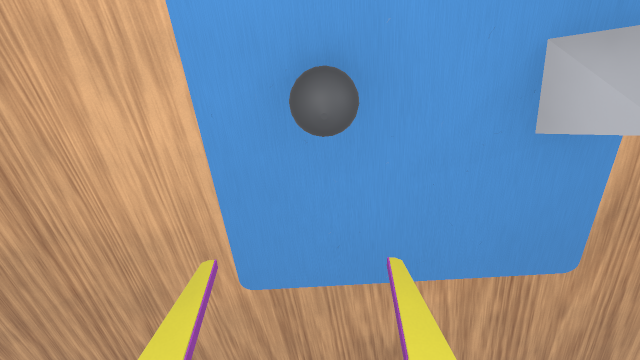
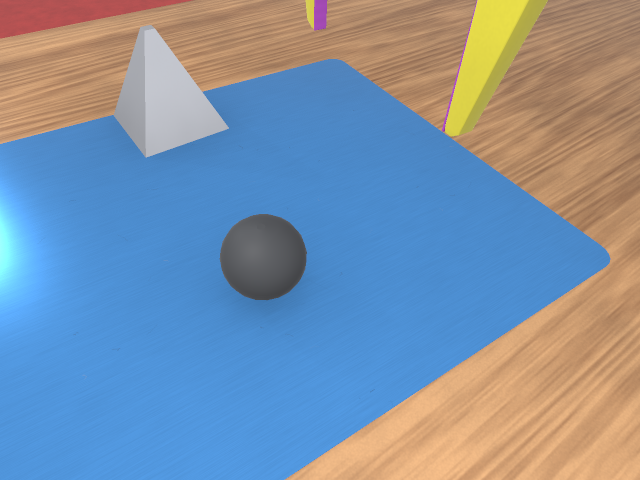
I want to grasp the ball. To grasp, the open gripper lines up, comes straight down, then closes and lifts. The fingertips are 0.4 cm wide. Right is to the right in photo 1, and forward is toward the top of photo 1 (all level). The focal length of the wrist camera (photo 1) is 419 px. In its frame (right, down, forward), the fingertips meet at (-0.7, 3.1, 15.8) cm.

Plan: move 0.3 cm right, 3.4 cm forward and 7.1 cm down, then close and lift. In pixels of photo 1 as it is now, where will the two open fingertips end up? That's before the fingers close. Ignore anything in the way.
(245, 106) and (379, 103)

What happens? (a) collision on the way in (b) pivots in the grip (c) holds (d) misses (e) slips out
c
